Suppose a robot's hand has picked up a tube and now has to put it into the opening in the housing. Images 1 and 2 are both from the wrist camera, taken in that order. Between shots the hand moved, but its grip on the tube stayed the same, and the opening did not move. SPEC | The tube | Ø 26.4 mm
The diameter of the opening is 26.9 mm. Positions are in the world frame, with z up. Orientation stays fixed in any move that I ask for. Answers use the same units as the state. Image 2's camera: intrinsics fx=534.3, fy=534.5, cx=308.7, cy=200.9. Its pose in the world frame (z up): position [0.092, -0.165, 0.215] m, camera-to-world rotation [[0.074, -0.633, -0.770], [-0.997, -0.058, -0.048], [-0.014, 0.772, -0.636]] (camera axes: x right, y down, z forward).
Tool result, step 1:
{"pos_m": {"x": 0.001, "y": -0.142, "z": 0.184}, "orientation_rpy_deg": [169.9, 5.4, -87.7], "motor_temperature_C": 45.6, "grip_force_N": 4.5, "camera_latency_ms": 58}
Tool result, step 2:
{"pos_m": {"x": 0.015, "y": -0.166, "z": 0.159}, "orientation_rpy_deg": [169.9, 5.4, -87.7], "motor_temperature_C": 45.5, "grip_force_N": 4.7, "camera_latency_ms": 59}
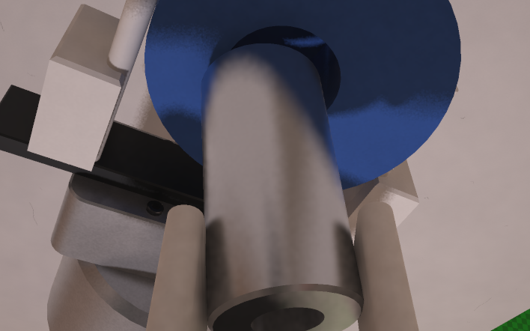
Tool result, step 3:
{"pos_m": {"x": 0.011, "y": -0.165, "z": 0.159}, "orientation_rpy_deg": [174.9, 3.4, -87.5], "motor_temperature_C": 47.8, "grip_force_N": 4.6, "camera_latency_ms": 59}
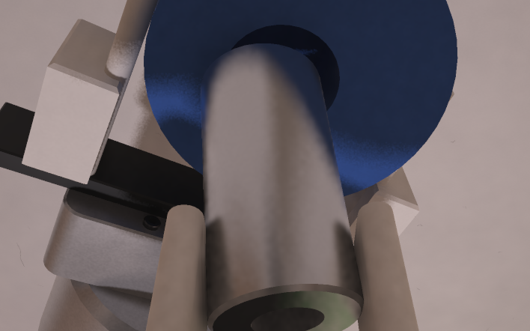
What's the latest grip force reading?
4.6 N
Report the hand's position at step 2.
{"x": 0.015, "y": -0.166, "z": 0.159}
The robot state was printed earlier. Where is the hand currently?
{"x": 0.011, "y": -0.165, "z": 0.159}
